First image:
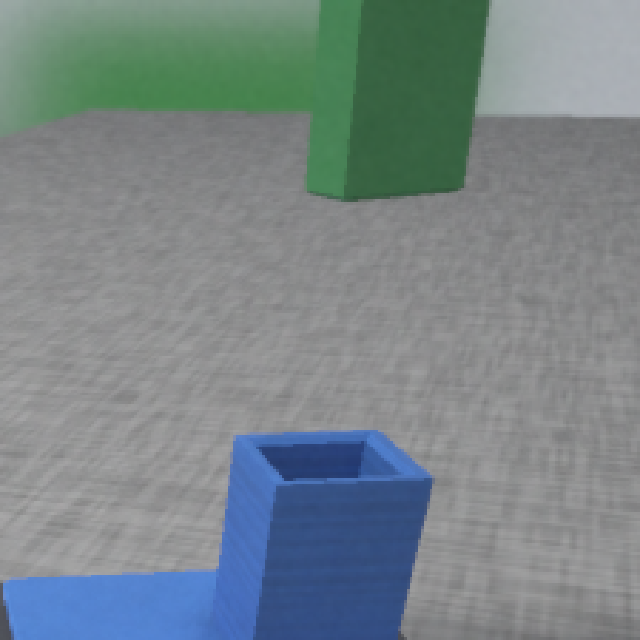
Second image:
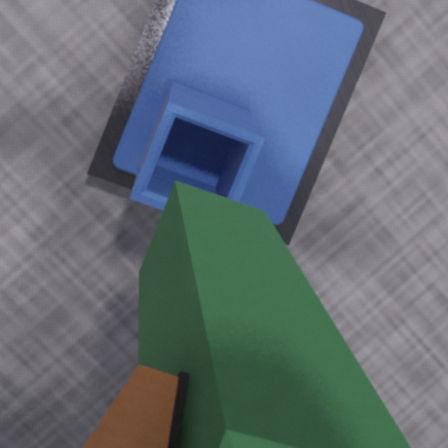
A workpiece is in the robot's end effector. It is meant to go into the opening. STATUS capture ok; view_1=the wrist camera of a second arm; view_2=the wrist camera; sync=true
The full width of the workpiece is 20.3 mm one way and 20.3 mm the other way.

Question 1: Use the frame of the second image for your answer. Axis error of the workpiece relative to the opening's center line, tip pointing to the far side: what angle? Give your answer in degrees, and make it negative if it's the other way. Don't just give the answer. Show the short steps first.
Tip at (202, 239)
50 mm back along its center line: (244, 395)
If it were straight, that would be at (211, 406)
The difference has a component of 6.4 px to the near side
At about 7.5 px/mm, that's 6.4 / 7.5 = 0.9 mm
Its rear end leans asin(0.9 / 50) = 1° that way, so its tip points to the far side
Answer: 1
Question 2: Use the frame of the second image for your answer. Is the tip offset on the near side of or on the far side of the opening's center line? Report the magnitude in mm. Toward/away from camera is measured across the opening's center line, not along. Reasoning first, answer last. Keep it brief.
The second image: tip at (202, 239), opening at (197, 168)
The first image: tip at (381, 193), opening at (329, 455)
Let g be the gap along the axis, d the offset away from the second image's camera, and s the offset to the right in the second image
s ≈ 0.2 mm
In the second image it looks 14.6 mm out along the axis: 0.29 g + 0.96 d = 14.6
In the first image it looks 43.6 mm out along the axis: 0.95 g + 0.22 d + 0.21 s = 43.6
Solving: g = 45.5 mm, d = 1.5 mm
Answer: 1.5 mm to the far side
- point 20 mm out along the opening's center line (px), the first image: (348, 348)
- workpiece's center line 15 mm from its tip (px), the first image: (392, 91)
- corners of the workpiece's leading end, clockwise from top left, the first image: (310, 194), (413, 185), (456, 192), (346, 202)
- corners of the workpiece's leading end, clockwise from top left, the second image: (177, 184), (259, 211), (226, 293), (143, 268)
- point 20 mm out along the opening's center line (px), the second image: (198, 191)
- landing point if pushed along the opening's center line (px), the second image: (198, 174)
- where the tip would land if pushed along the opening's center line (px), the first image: (335, 453)
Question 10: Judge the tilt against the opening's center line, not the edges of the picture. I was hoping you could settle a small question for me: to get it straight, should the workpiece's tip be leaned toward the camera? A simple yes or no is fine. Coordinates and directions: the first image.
No
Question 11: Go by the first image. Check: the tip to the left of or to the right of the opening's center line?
right
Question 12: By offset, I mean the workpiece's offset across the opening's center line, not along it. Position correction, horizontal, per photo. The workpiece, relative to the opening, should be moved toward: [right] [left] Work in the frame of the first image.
Left
